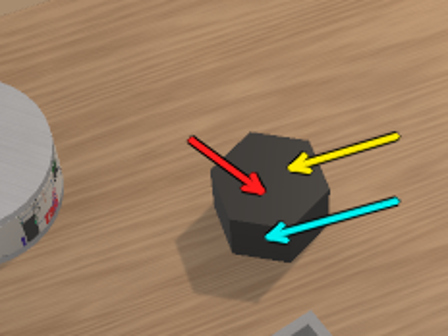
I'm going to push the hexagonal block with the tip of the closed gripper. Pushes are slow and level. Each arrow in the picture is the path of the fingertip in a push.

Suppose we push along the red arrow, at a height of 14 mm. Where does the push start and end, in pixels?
From (191, 140) to (261, 190)

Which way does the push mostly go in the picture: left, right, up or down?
right

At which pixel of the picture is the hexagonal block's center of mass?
(270, 197)

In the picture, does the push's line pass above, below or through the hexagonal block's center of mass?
Through it

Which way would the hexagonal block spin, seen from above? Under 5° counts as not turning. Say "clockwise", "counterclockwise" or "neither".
neither
